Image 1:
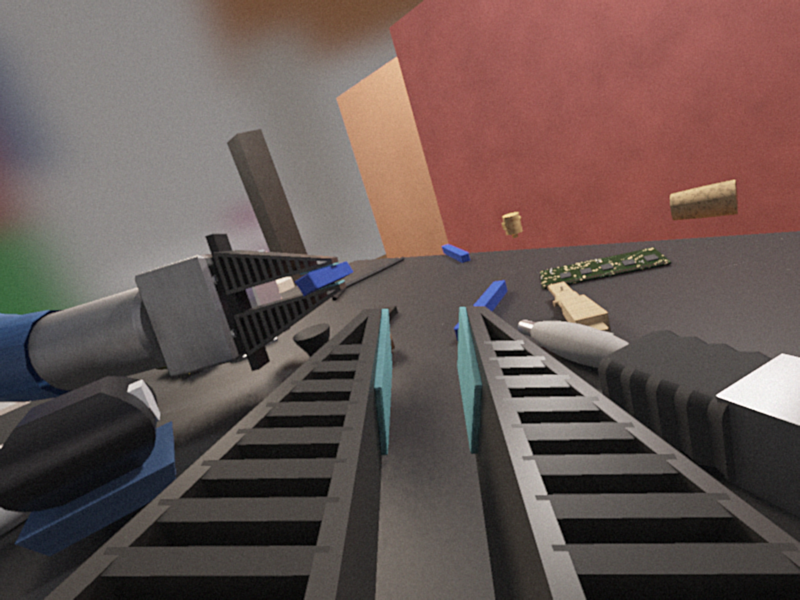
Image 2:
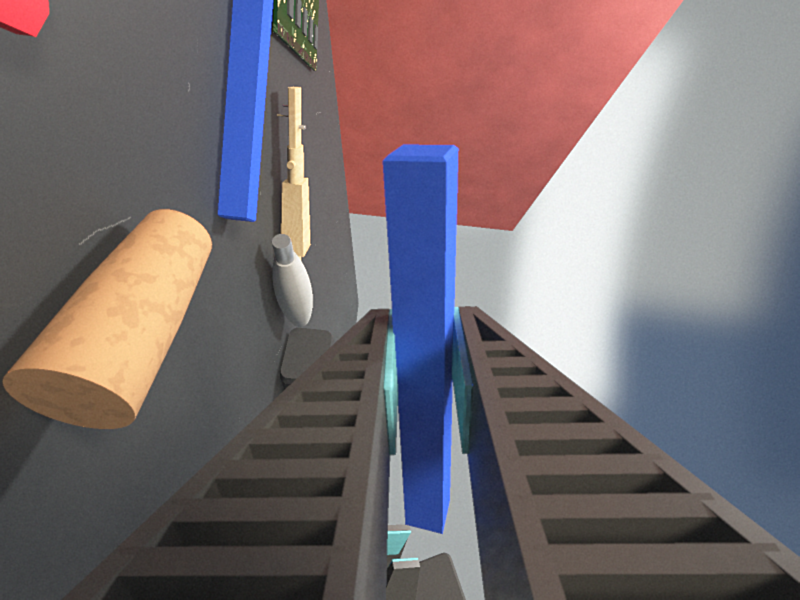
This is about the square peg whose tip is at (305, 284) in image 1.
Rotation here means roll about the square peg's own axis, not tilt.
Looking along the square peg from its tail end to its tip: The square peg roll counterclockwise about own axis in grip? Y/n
No
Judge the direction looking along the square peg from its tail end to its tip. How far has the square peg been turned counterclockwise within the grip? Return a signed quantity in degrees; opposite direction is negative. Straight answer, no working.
-15
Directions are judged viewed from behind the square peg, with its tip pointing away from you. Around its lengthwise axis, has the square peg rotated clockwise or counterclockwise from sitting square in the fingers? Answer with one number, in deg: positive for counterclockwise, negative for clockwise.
-15
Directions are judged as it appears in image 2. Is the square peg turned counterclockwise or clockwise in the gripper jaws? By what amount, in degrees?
Clockwise, 15 deg
